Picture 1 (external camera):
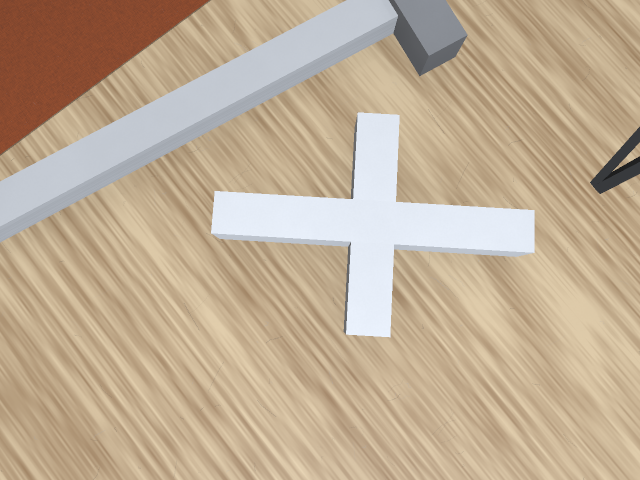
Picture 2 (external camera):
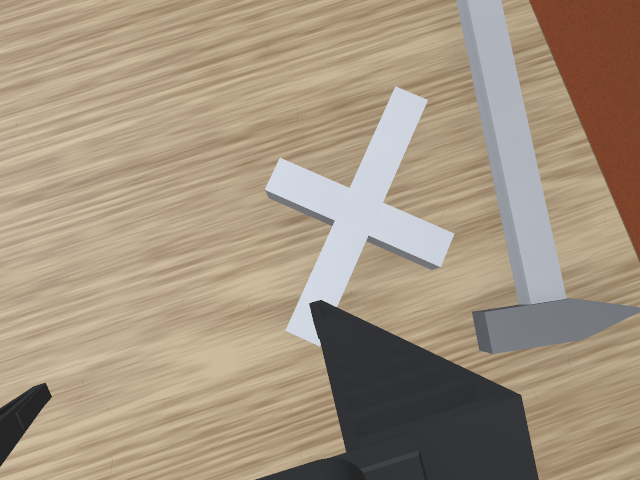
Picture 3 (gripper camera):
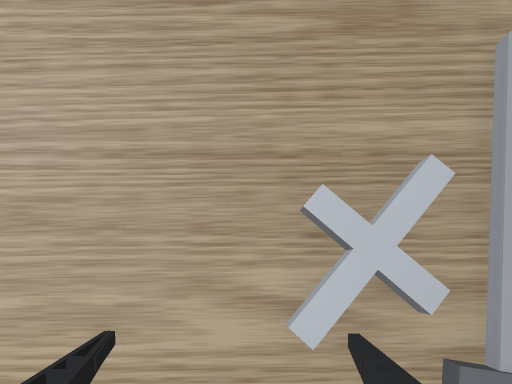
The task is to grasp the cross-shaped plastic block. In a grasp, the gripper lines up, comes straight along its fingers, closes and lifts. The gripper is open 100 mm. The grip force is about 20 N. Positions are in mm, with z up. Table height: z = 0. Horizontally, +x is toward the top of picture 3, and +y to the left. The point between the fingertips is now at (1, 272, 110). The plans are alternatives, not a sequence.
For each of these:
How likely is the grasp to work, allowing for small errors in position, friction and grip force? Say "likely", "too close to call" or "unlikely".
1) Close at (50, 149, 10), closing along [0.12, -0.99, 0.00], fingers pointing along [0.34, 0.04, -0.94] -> unlikely
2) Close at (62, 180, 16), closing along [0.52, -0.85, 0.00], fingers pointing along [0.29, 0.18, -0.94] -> unlikely
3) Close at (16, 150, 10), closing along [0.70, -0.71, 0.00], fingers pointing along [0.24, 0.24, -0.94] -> likely
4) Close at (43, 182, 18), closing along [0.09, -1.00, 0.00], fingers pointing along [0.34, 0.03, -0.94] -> likely
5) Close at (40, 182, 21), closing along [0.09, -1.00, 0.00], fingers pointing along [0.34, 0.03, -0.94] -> too close to call
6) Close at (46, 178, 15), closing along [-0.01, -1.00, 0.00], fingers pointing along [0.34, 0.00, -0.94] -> likely
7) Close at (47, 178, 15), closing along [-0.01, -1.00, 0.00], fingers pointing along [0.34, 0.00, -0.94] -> likely
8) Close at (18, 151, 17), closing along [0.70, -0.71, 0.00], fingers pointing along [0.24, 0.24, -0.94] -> likely
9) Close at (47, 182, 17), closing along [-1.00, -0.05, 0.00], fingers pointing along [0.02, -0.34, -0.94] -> likely
